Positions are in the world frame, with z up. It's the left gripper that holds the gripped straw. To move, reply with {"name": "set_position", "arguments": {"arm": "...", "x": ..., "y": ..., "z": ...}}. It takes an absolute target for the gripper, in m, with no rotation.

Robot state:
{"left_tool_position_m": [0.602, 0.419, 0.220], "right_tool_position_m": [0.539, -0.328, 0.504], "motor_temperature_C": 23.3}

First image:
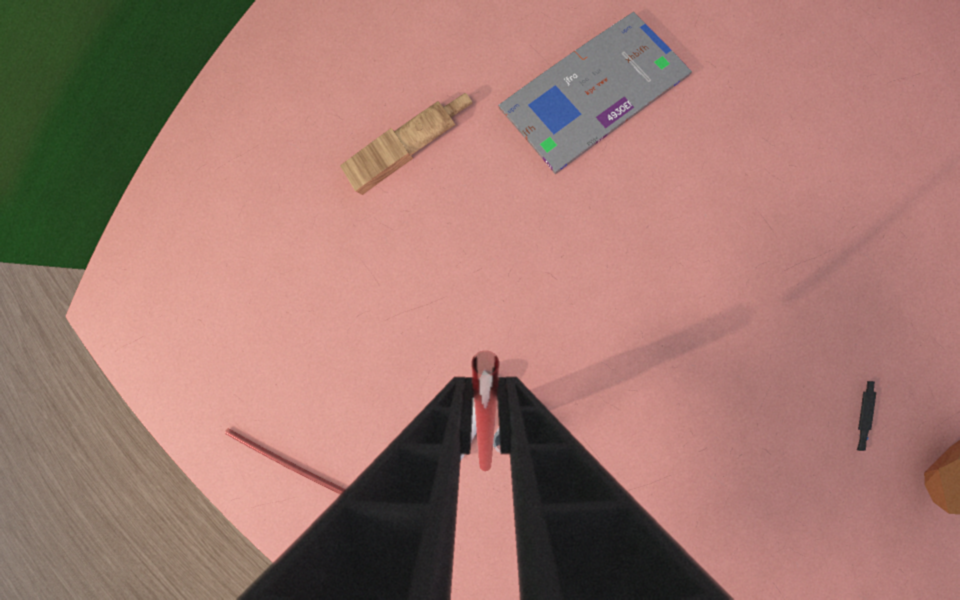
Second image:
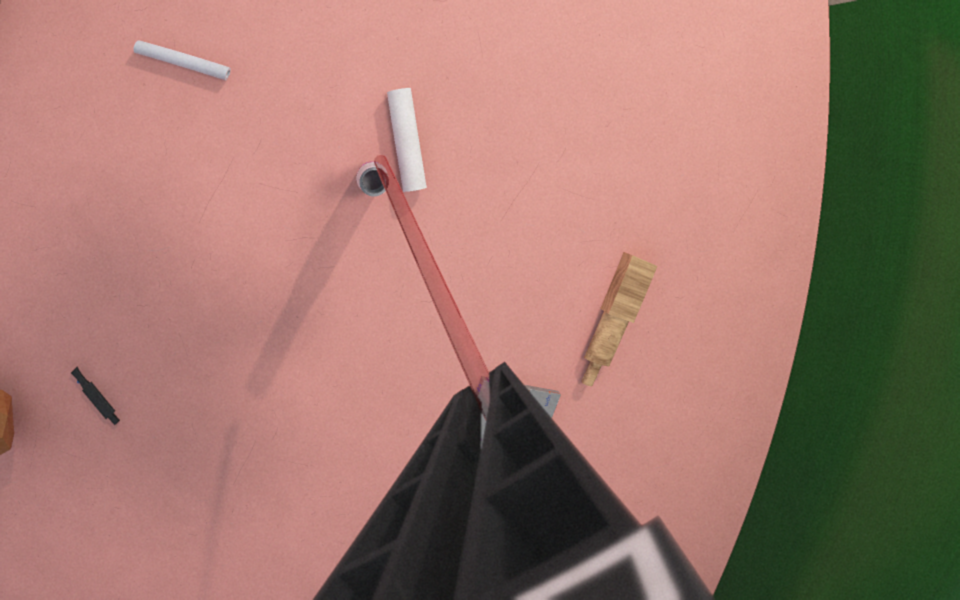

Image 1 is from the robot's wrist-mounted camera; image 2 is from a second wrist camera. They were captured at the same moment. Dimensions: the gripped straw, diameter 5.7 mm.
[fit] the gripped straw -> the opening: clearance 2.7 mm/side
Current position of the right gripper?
[0.539, -0.328, 0.504]
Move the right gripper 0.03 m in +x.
{"name": "set_position", "arguments": {"arm": "right", "x": 0.569, "y": -0.328, "z": 0.504}}
